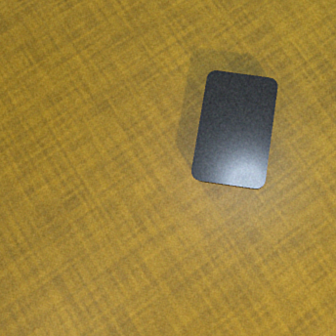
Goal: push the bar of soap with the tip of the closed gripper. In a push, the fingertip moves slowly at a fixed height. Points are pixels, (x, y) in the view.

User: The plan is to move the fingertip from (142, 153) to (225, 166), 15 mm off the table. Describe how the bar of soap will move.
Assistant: It slides, and turns counterclockwise by about 30° (seen from above).
